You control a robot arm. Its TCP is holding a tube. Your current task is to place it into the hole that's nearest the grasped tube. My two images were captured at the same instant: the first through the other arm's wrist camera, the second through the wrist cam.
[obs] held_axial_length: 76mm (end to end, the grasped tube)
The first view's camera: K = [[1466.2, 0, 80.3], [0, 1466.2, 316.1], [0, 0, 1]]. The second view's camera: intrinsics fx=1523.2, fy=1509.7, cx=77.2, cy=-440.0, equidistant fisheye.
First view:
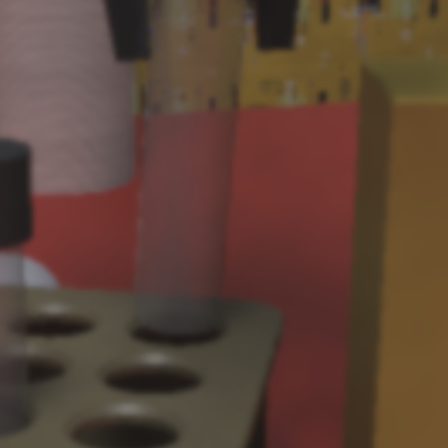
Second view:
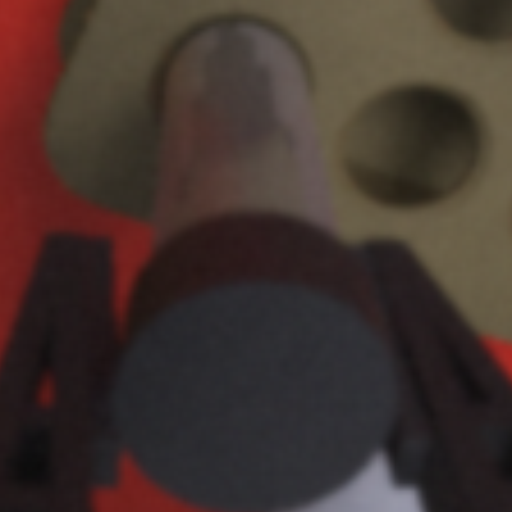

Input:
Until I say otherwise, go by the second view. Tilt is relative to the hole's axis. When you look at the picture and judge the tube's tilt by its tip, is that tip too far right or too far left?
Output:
The tip is too far right.

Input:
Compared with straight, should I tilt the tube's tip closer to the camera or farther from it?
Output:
Closer to the camera.
